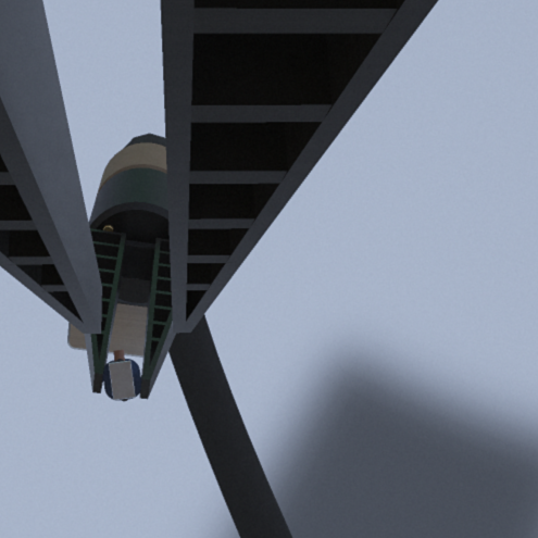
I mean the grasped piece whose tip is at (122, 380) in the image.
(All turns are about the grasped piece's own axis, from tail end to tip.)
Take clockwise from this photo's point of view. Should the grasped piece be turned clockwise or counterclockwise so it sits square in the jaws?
Clockwise
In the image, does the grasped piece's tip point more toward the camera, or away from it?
Toward
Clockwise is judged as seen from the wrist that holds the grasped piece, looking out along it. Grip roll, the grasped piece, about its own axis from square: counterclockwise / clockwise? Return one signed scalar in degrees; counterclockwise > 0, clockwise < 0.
-15
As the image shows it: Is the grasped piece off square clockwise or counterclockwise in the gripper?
Counterclockwise
